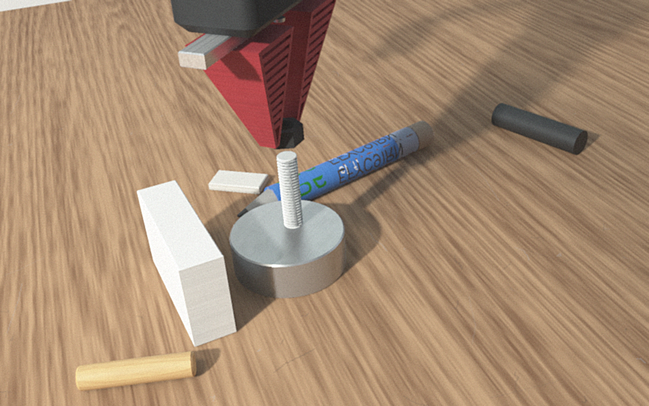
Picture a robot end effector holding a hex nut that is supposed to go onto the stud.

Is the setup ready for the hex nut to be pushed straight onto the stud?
Yes. It's lined up and straight, so push it straight on.
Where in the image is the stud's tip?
(286, 155)
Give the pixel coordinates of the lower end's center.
(285, 141)
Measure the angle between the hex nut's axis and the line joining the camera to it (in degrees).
63.1
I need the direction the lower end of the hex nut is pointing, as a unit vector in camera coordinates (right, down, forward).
[0.07, 0.84, 0.53]
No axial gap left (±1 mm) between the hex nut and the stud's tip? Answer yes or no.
No
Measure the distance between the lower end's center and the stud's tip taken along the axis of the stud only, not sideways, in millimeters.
7.7
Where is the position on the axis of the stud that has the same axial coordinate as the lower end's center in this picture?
(285, 141)
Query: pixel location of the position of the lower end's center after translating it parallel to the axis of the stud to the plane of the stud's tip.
(286, 155)
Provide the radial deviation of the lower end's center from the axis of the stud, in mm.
0.1
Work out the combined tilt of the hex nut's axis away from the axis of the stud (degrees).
0.7
